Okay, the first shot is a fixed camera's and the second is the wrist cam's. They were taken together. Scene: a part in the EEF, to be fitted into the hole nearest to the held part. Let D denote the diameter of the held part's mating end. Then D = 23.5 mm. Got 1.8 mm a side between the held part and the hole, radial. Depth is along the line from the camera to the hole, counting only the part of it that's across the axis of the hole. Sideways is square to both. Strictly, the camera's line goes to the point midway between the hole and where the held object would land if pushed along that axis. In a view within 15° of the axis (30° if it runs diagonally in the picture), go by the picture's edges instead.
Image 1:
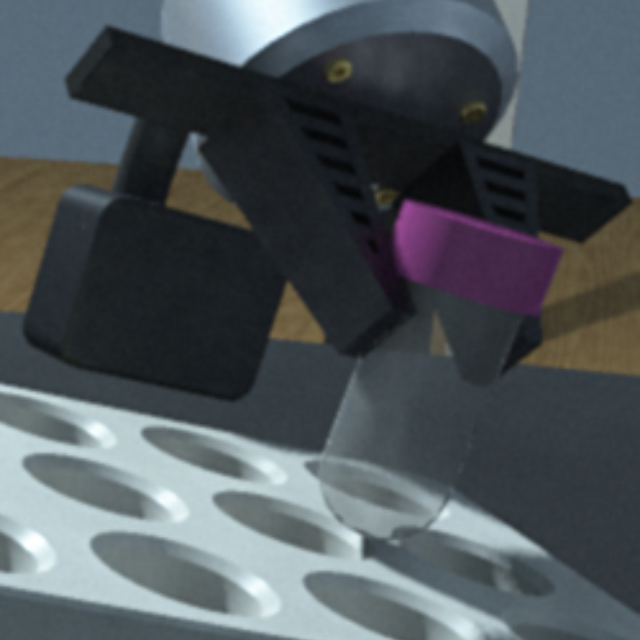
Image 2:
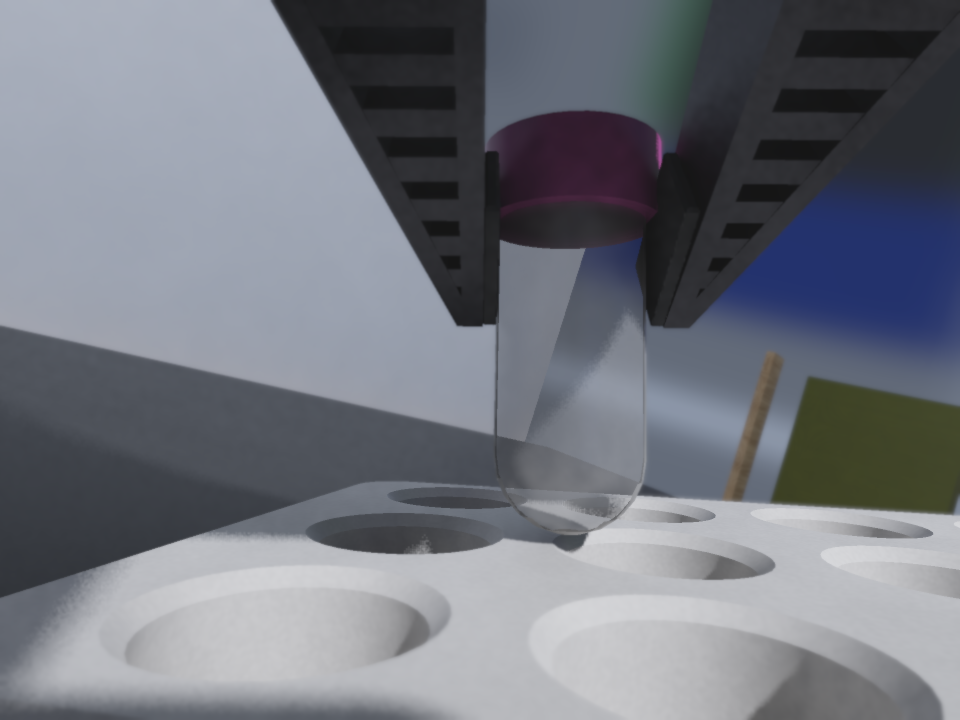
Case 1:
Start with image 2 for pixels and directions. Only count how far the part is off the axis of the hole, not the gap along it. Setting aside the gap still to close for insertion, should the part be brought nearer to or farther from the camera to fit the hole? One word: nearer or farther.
nearer
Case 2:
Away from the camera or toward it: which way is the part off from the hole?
away
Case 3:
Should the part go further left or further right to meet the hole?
right
